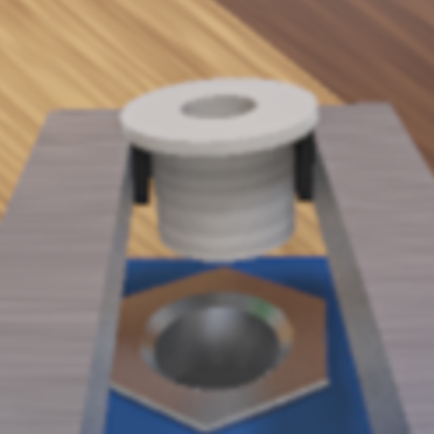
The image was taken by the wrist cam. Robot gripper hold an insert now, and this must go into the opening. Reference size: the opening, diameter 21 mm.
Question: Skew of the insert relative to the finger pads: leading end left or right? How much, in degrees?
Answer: 3 deg right
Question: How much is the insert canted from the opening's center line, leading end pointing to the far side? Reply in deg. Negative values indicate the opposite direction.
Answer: -6
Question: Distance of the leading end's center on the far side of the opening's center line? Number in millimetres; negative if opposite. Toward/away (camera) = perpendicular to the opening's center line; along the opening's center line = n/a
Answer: -0.4
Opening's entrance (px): [216, 337]
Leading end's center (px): [227, 227]
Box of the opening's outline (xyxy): [152, 299, 280, 381]
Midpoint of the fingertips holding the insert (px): [220, 133]
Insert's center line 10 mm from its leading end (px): [222, 165]
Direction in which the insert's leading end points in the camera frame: [0.07, 0.93, 0.37]
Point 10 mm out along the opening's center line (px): [212, 288]
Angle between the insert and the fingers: 92 deg
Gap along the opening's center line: 21.4 mm
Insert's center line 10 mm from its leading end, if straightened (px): [223, 168]
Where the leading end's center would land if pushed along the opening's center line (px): [232, 338]
